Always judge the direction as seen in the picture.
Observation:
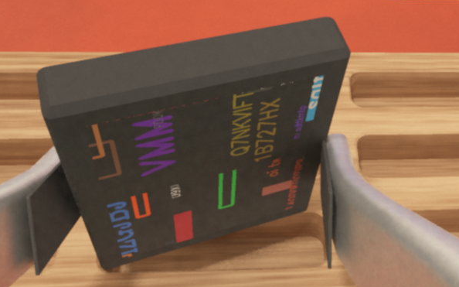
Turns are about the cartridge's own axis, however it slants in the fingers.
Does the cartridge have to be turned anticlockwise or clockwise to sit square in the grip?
clockwise
